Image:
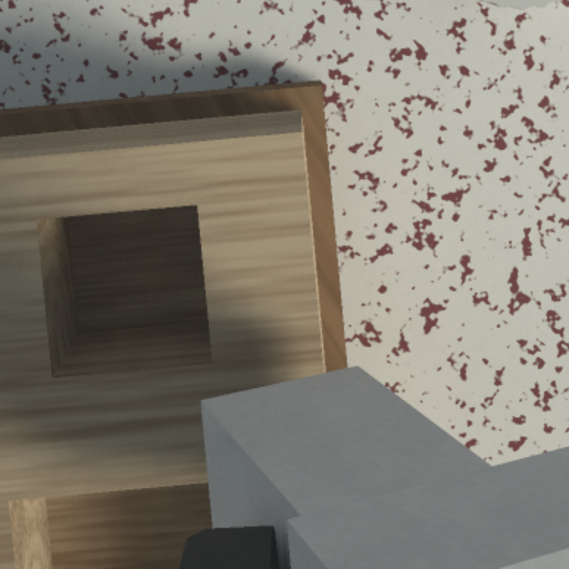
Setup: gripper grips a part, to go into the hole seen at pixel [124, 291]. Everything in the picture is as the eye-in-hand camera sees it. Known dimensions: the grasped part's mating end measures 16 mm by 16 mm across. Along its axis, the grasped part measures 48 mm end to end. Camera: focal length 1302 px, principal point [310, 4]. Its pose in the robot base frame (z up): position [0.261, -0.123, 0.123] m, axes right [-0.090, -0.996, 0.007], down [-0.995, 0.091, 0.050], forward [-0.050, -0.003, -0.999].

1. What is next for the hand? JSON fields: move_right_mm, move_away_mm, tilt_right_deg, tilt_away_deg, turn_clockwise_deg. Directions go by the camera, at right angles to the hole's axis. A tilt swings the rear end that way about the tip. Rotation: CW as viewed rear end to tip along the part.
{"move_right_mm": -19.3, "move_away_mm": -10.9, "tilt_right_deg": -20, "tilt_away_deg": 5, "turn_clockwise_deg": 0}

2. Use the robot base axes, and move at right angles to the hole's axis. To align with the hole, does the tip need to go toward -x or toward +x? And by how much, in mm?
16.3 mm +x

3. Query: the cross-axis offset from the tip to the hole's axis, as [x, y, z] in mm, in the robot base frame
[16.3, 15.1, 0.0]

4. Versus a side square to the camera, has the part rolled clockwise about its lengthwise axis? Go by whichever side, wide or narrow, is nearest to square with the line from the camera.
yes

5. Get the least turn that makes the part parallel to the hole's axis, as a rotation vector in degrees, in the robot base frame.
[-20, 1, 0]

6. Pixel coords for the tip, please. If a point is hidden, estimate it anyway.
[287, 462]

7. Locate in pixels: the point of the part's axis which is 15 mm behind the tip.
[346, 525]

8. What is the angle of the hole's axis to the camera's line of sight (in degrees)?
17

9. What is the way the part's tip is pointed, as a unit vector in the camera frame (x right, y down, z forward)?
[-0.36, -0.03, 0.93]

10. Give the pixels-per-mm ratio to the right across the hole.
9.9

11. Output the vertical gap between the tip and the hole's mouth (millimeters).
6.8

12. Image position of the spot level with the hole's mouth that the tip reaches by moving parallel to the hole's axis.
[287, 435]

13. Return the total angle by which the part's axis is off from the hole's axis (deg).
20
